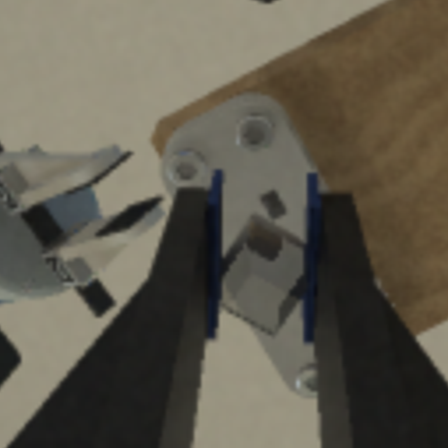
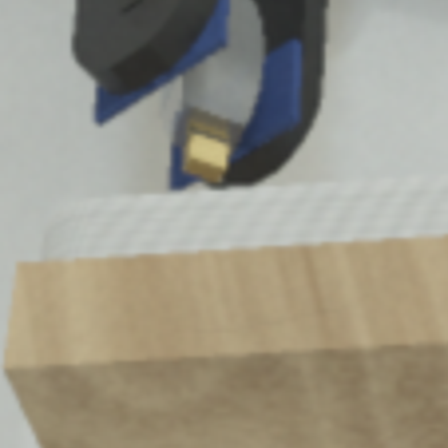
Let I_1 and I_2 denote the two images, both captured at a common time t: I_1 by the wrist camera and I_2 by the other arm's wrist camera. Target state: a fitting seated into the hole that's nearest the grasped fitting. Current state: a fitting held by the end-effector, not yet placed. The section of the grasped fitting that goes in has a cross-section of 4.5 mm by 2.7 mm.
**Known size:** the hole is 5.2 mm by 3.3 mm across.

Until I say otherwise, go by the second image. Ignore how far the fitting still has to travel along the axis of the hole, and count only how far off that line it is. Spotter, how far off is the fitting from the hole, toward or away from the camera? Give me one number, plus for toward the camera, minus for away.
-1.6 mm
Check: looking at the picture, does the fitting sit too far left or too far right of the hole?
Too far left
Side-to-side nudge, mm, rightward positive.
3.8 mm
